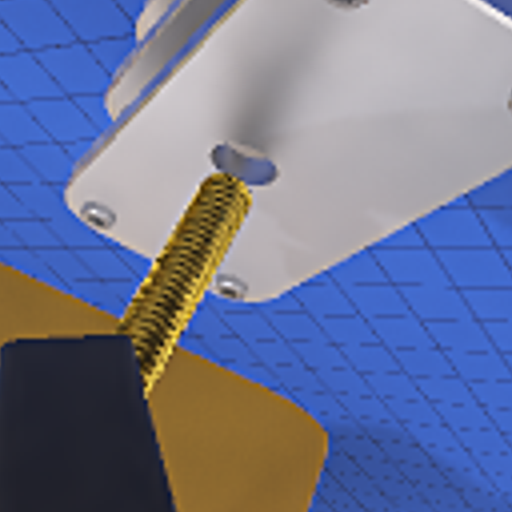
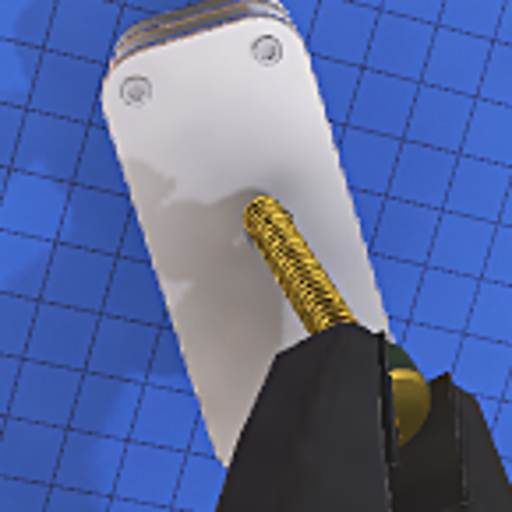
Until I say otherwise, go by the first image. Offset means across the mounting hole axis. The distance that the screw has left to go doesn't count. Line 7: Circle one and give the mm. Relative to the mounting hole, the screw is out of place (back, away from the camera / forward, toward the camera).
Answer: Back, away from the camera, 4 mm
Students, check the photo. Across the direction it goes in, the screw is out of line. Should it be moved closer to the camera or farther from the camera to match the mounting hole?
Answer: Closer
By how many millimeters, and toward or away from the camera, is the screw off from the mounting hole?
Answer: 4 mm away from the camera.
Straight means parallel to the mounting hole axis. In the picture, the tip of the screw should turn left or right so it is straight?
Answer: left
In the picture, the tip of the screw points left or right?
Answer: right
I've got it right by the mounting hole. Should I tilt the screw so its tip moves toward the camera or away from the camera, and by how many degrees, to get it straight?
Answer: Tip toward the camera, 21°
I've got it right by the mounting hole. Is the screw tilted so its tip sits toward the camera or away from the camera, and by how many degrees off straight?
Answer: Tip away from the camera, 21°
